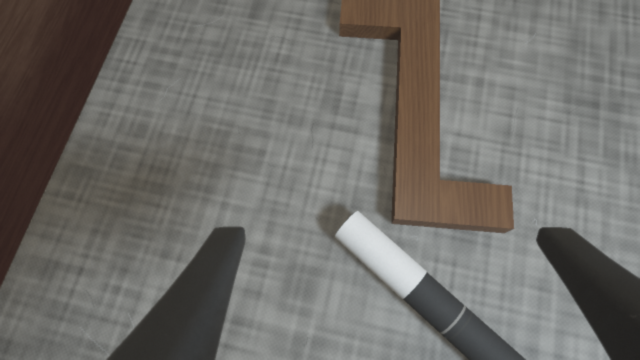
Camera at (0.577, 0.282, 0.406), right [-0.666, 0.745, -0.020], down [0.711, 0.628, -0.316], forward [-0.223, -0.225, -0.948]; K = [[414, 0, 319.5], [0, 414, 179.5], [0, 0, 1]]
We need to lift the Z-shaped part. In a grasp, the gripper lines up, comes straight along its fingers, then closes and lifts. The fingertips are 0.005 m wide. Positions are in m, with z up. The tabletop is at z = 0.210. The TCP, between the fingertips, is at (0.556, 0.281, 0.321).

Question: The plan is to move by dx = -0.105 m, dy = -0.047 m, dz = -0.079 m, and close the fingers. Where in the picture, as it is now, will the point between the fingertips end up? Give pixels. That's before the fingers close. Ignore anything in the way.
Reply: (428, 34)

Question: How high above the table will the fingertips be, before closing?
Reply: 0.032 m

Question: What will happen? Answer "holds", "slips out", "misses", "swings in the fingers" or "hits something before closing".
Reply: misses
